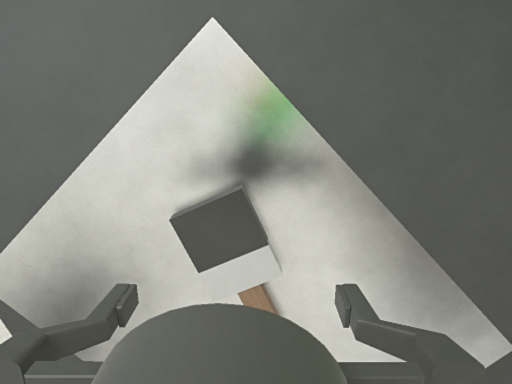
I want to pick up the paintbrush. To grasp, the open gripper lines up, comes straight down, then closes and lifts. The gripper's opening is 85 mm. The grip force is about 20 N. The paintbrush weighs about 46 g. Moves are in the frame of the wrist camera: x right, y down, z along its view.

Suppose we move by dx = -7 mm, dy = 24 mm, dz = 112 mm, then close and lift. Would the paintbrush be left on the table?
No.
